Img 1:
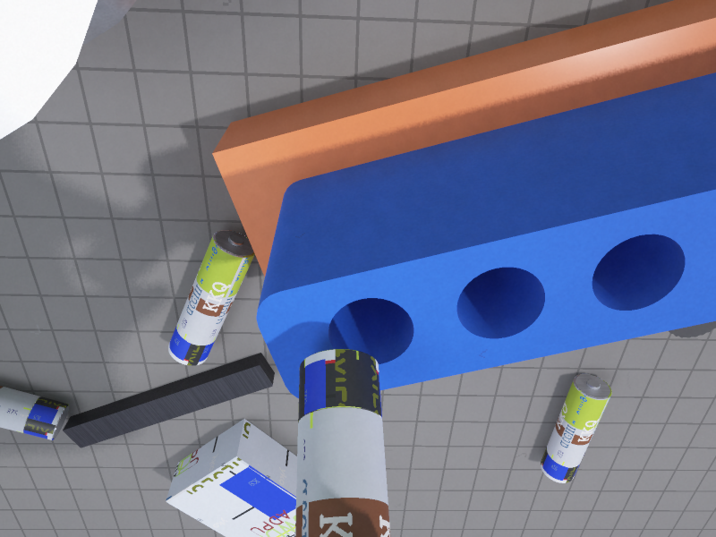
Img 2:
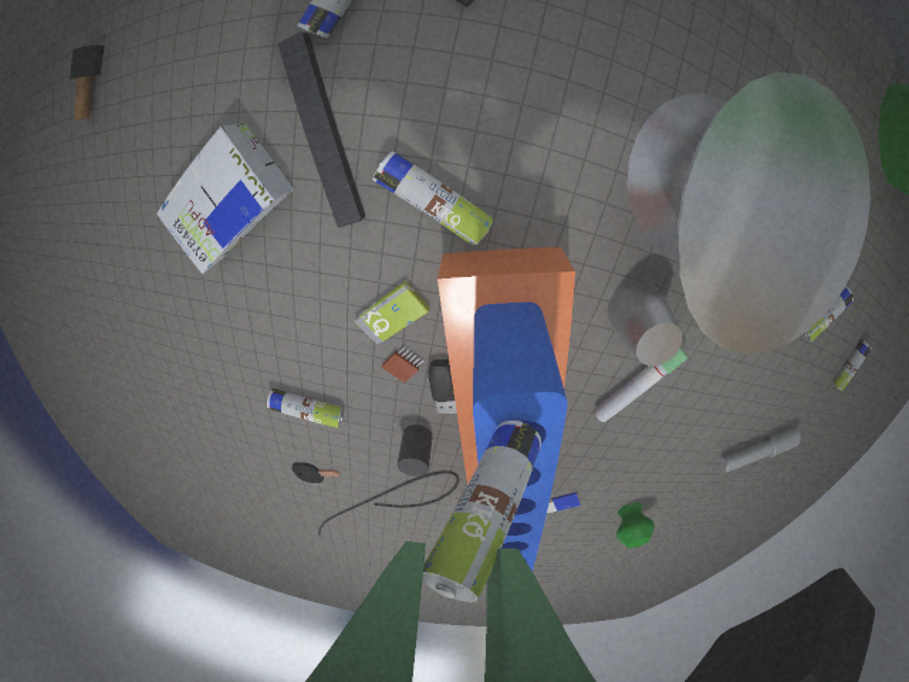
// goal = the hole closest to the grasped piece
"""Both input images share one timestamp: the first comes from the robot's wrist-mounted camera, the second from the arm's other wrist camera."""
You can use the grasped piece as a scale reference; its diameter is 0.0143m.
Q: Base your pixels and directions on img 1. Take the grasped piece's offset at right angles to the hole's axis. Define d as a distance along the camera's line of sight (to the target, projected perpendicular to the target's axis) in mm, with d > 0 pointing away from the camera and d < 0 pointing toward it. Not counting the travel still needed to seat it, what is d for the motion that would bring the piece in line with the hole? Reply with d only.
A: -3.1
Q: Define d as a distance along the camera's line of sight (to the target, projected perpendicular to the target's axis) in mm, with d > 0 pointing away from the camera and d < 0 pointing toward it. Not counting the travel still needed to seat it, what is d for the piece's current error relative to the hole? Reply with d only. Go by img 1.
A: 3.1
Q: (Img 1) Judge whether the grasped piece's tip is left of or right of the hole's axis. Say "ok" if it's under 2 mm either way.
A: Left
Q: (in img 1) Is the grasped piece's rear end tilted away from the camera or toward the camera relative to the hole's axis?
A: Away
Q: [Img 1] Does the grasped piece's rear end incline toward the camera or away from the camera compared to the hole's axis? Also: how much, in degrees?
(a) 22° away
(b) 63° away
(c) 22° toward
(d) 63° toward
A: a
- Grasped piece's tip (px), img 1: (339, 365)
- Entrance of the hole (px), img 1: (371, 333)
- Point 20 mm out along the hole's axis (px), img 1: (377, 414)
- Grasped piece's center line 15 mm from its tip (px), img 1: (340, 448)
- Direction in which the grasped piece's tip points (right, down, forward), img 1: [-0.04, -0.80, 0.59]
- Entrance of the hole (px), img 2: (521, 437)
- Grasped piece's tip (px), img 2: (518, 437)
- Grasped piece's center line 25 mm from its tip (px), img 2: (489, 504)
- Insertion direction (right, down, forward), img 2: [0.05, -0.58, 0.81]
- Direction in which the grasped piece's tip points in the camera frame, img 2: [0.41, -0.50, 0.76]
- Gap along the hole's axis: 5.4 mm
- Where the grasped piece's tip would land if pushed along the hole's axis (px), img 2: (517, 423)
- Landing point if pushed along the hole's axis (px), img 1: (339, 346)
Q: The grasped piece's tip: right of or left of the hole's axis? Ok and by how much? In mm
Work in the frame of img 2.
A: 1.0 mm left
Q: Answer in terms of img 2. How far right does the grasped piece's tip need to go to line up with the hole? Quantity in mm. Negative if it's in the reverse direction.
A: 1.0
